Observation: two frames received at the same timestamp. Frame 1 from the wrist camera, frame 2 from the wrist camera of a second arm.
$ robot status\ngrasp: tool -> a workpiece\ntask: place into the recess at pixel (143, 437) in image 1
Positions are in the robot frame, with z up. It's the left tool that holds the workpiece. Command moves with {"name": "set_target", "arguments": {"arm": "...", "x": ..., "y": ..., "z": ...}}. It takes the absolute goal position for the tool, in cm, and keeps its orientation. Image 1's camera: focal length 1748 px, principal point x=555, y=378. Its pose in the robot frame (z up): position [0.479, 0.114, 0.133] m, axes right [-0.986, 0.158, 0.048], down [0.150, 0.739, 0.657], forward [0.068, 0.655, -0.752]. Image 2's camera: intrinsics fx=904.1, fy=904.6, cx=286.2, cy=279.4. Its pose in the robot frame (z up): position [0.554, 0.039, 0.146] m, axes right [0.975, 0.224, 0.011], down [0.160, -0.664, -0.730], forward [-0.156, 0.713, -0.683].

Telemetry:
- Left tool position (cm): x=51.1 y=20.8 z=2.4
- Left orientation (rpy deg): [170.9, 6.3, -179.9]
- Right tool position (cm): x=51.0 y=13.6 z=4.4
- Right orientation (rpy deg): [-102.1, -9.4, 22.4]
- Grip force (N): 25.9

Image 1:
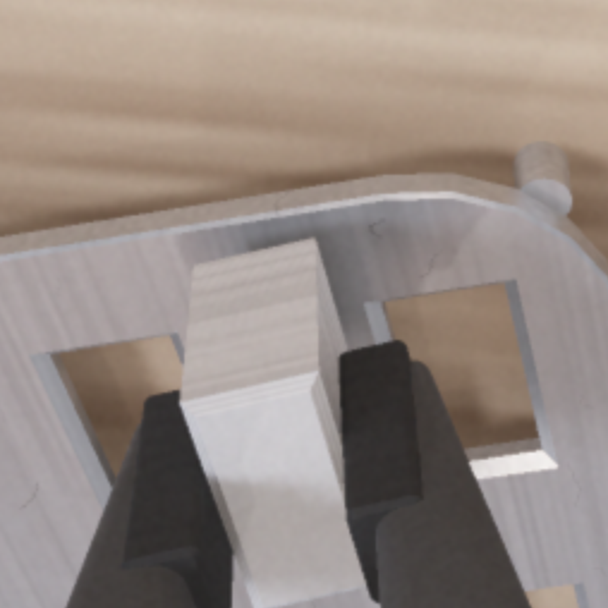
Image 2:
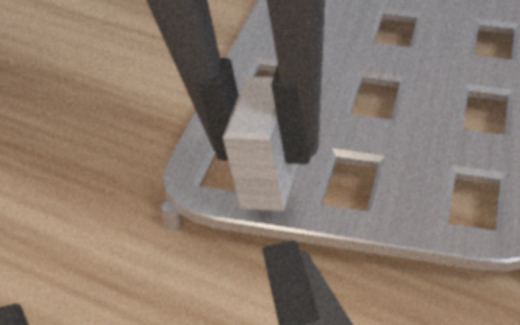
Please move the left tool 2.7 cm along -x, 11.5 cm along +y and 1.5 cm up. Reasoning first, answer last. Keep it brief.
Now at x=51.1 y=20.8 z=2.4
Move by x=-2.7 y=11.5 z=1.5
x: 51.1 - 2.7 = 48.4
y: 20.8 + 11.5 = 32.3
z: 2.4 + 1.5 = 3.9
So: {"name": "set_target", "arguments": {"arm": "left", "x": 48.4, "y": 32.3, "z": 3.9}}
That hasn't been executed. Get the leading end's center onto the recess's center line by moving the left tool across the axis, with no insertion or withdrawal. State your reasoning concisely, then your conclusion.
Now at x=51.1 y=20.8 z=2.4
Move by x=1.7 y=1.2 z=0.0
x: 51.1 + 1.7 = 52.8
y: 20.8 + 1.2 = 22.0
z: 2.4 + 0.0 = 2.4
So: {"name": "set_target", "arguments": {"arm": "left", "x": 52.8, "y": 22.0, "z": 2.4}}
